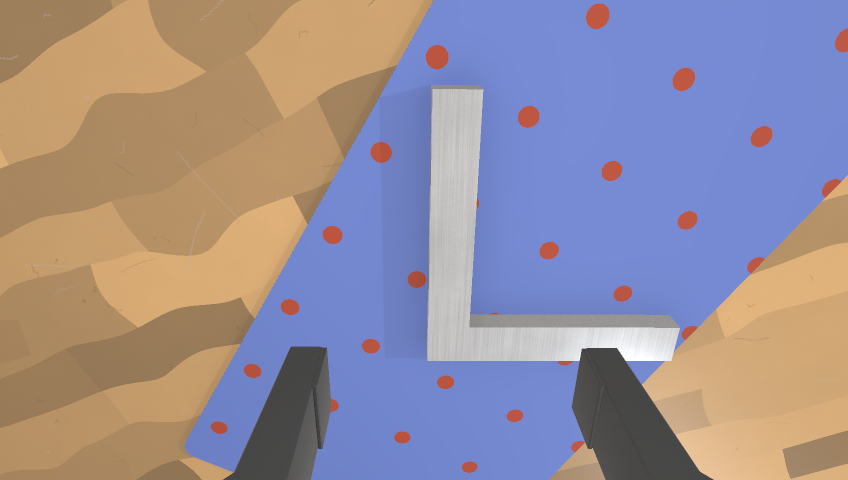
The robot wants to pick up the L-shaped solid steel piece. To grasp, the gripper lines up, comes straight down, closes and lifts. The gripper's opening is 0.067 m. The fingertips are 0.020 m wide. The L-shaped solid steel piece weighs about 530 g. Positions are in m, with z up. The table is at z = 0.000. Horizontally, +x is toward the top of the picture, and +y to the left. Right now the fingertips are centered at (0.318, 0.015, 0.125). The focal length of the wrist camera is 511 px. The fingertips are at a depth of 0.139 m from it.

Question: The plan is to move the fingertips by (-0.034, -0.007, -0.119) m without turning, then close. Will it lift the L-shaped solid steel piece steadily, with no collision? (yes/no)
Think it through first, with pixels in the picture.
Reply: Open fingertips: (383, 276) and (514, 277)
Their height above the table: 0.006 m
Way in: clear.
The fingers overlap it by 0.006 m from their tips.
Width at the pads: 0.021 m
Once gripped, the pads press on it head-on.
Weight: about 530 g
Center of mass: (505, 283), 0.029 m horizontally from the middle of where it's gripped
The pads can hold that.
Answer: yes

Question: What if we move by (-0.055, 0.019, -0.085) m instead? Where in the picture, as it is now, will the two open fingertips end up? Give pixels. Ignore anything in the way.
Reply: (326, 351) and (470, 351)

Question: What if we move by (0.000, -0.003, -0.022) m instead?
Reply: (350, 330) and (565, 331)

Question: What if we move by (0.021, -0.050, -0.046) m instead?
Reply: (495, 235) and (693, 236)

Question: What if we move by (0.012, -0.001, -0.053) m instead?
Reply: (352, 251) and (540, 253)

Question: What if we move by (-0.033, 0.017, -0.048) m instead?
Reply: (310, 363) and (485, 364)

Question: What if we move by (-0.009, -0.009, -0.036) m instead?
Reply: (373, 329) and (568, 330)

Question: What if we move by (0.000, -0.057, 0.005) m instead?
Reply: (545, 387) and (797, 388)
